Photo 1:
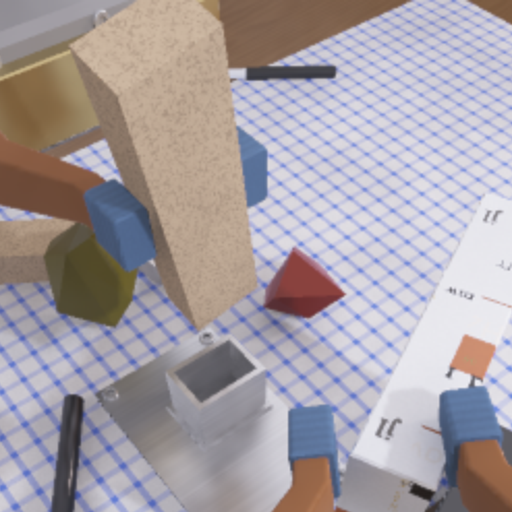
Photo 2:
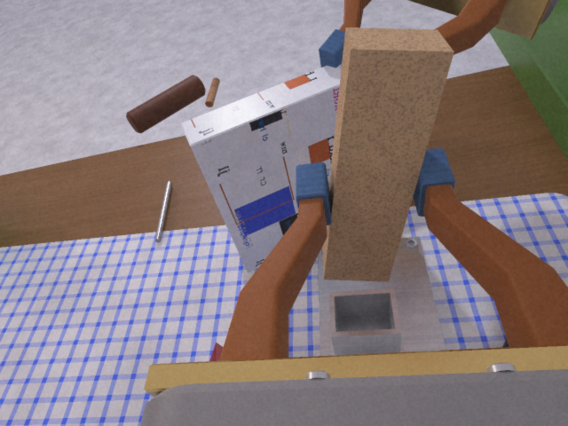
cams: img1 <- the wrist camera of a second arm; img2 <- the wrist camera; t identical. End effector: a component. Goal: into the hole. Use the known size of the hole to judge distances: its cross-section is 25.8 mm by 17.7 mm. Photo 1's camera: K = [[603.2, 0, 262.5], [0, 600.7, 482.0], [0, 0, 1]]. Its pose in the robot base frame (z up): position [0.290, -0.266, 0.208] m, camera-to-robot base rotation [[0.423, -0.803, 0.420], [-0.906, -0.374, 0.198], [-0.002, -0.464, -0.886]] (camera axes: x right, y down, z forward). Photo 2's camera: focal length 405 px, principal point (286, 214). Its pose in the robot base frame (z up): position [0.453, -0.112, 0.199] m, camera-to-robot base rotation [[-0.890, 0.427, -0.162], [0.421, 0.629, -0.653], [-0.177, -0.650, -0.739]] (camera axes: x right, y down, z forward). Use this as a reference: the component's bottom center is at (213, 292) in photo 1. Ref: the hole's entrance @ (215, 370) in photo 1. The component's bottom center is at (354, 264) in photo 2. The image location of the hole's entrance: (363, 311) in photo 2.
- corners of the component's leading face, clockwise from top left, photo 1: (168, 298), (227, 255), (258, 287), (198, 331)
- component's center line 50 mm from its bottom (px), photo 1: (181, 174)
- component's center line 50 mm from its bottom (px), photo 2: (374, 155)
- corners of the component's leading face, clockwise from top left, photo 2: (322, 248), (382, 250), (388, 282), (323, 279)
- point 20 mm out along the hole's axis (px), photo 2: (361, 289)
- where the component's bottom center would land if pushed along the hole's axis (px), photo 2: (358, 311)
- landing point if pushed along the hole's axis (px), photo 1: (220, 368)
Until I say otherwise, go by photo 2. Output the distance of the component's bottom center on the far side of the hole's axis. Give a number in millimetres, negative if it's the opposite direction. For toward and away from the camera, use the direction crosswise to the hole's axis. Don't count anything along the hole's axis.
+0.4
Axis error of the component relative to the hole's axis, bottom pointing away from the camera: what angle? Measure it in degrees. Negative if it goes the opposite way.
-8
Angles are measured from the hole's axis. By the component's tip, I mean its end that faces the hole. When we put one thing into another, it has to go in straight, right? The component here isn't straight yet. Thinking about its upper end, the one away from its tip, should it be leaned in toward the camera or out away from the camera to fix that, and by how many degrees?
In toward the camera, 8 degrees.
